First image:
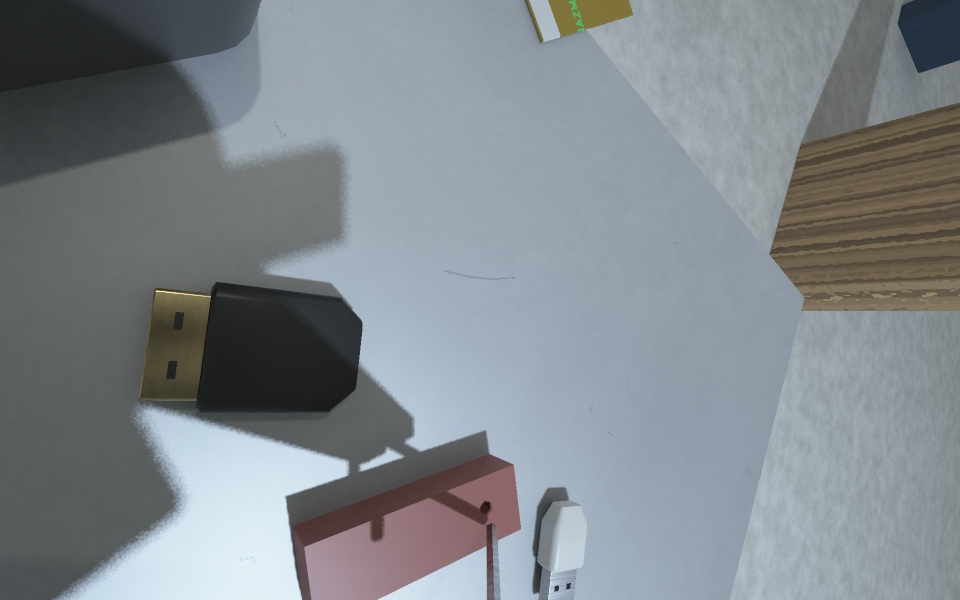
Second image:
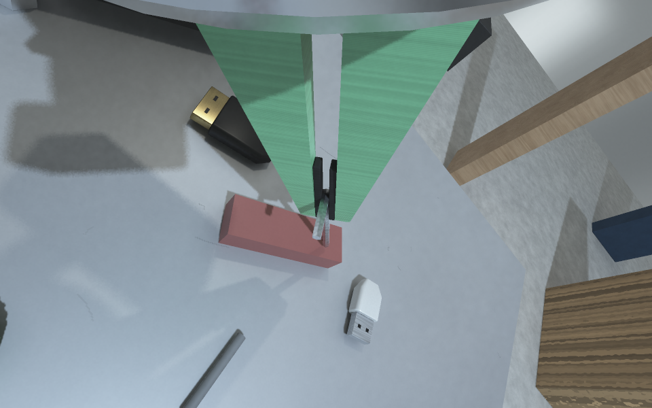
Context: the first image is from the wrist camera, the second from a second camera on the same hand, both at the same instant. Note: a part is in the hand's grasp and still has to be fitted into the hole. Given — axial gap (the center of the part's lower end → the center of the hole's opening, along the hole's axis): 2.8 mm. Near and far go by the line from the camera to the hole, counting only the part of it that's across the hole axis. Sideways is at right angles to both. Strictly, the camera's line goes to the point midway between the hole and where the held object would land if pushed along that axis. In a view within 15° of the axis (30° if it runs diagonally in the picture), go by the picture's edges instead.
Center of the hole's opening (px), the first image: (486, 508)
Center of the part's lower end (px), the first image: (491, 528)
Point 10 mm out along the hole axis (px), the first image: (507, 521)
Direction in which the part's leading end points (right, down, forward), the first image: [0.01, -0.05, 1.00]
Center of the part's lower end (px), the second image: (326, 244)
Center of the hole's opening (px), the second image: (324, 238)
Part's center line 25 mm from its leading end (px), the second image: (326, 223)
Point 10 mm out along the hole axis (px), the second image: (335, 231)
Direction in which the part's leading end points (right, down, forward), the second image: [0.00, 0.48, 0.88]
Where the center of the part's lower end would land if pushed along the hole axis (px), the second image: (322, 246)
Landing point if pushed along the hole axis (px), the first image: (486, 524)
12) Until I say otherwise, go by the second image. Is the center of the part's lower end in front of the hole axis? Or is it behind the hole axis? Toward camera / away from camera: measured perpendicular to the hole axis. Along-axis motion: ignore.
In front
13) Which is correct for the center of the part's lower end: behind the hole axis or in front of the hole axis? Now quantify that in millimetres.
In front, 3.2 mm
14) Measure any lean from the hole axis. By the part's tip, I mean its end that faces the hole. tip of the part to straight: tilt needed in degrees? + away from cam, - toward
-28°
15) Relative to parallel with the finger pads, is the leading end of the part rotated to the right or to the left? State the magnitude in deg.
0°
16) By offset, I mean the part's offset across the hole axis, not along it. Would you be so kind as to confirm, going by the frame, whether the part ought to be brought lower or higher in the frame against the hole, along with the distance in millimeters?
Higher, 3.2 mm
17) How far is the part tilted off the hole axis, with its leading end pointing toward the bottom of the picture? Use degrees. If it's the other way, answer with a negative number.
19
